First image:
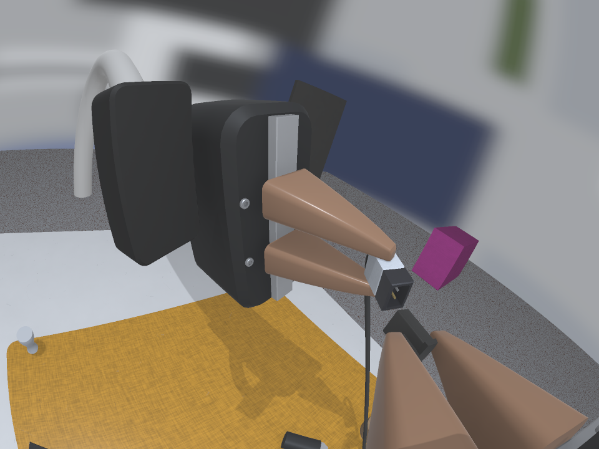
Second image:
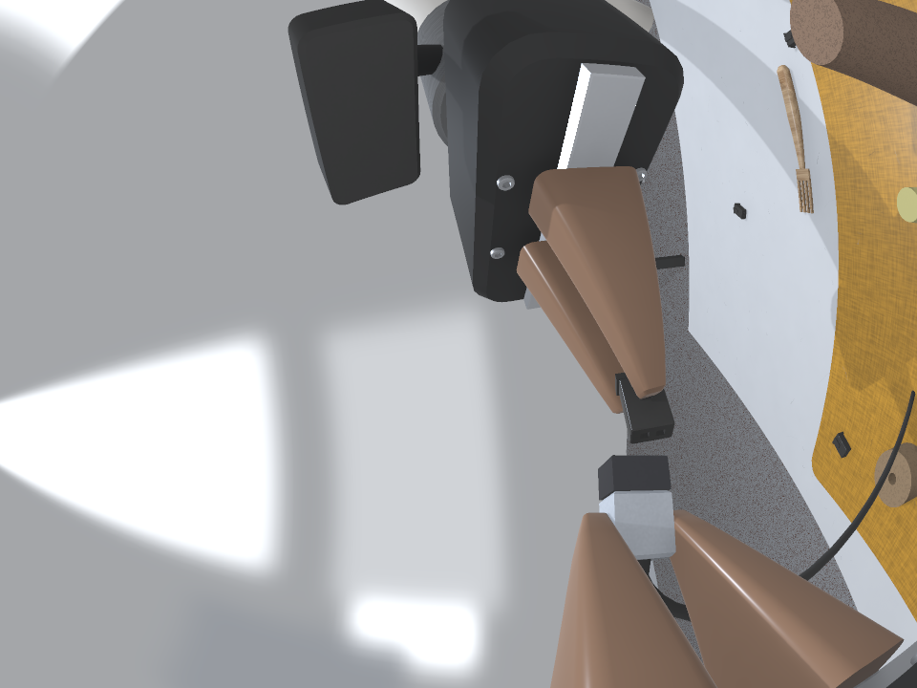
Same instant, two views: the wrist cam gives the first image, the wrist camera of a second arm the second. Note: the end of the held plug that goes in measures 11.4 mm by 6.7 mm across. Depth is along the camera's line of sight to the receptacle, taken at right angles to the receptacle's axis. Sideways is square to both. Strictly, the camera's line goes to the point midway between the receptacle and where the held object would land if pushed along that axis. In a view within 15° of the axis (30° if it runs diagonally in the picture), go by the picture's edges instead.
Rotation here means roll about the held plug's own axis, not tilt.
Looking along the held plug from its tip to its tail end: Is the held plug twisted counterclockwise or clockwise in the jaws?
counterclockwise
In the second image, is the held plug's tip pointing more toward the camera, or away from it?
toward
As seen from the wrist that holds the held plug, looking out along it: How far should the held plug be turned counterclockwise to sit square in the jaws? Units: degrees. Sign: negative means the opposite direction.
19
